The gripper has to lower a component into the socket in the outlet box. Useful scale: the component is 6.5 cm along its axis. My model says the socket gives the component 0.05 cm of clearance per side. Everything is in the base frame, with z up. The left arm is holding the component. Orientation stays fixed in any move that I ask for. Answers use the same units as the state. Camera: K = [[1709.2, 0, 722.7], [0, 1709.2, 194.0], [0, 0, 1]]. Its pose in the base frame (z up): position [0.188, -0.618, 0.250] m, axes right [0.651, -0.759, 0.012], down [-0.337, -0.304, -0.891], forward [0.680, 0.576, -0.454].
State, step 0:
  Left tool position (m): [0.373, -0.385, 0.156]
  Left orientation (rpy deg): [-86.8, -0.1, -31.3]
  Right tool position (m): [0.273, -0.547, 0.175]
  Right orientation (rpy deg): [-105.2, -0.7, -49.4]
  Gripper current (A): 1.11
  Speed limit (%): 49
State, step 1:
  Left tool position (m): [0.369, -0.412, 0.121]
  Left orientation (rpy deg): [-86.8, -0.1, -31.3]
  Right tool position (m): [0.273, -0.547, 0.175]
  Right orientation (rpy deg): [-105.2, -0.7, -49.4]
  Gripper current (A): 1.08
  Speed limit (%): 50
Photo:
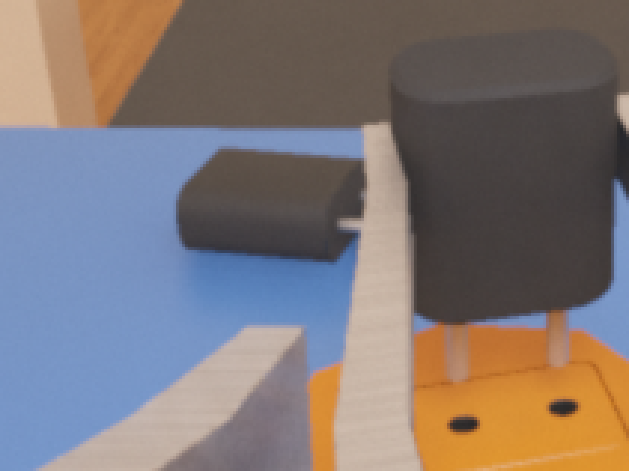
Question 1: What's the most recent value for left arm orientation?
[-86.8, -0.1, -31.3]
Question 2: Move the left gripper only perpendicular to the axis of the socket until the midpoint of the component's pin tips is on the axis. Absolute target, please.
[0.367, -0.416, 0.121]
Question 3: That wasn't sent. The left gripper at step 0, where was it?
[0.373, -0.385, 0.156]
